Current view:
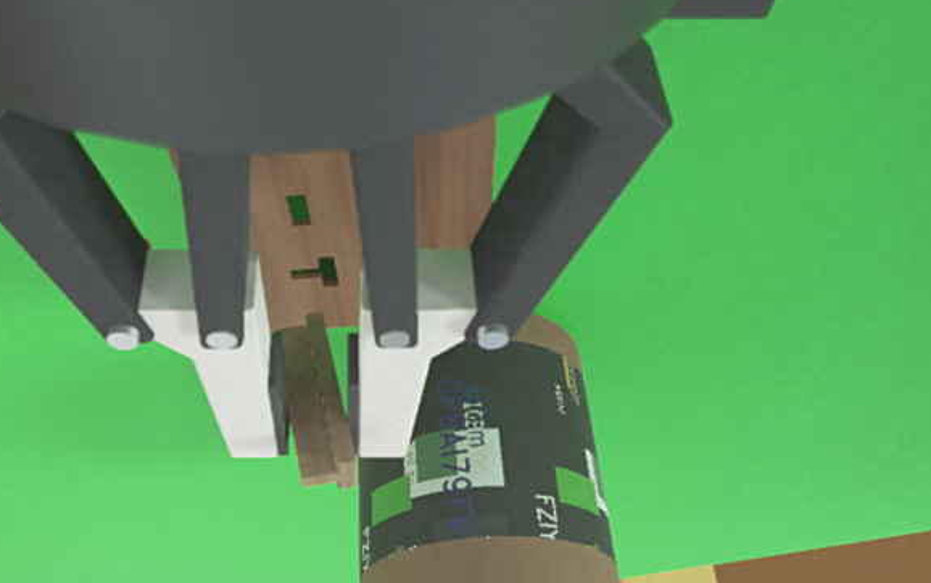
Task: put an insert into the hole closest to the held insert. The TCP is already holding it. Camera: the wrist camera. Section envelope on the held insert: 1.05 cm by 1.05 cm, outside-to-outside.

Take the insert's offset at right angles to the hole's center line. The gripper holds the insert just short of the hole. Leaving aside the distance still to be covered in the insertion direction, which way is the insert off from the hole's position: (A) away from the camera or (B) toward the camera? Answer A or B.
B

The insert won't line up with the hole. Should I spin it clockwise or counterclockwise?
Spin it 6° counterclockwise.

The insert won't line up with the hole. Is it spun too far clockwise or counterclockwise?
It's spun 6° too far clockwise.

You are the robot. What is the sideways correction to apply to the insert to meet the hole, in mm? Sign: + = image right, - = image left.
+3 mm

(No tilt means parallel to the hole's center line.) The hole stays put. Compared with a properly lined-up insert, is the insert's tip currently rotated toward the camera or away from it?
The tip is rotated 3° away from the camera.

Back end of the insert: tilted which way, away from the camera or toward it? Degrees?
Toward the camera, 3°

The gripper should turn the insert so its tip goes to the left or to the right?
So the tip goes to the right.

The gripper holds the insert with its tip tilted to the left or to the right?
The tip is tilted to the left.

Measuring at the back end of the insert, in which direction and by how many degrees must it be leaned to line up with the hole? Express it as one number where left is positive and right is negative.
+11°
